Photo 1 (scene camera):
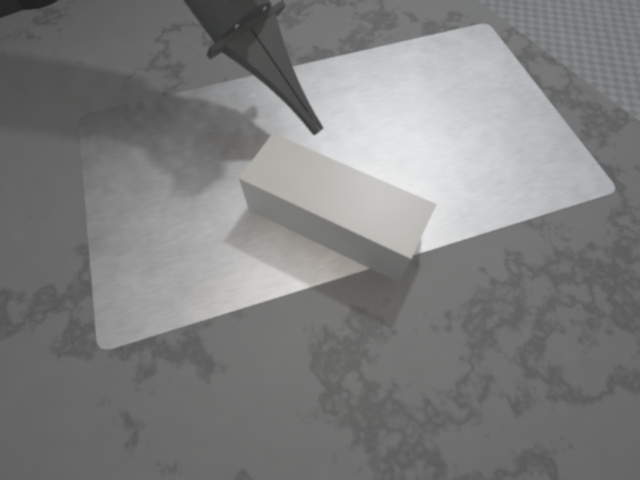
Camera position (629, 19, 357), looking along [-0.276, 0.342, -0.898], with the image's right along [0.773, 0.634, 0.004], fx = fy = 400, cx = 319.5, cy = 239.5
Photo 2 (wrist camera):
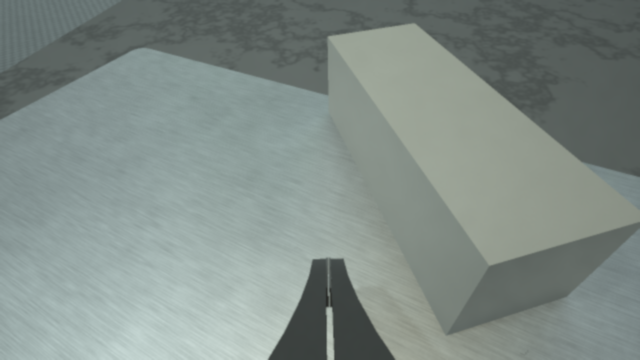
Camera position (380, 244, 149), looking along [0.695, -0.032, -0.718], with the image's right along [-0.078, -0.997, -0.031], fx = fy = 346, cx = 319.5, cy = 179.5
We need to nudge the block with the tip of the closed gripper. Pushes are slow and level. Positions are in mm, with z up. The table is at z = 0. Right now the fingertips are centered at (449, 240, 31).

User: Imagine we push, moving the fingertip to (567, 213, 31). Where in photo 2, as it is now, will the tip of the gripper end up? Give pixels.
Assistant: (352, 93)

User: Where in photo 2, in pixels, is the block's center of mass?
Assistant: (426, 144)

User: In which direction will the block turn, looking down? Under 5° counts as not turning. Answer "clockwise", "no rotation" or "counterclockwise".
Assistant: clockwise
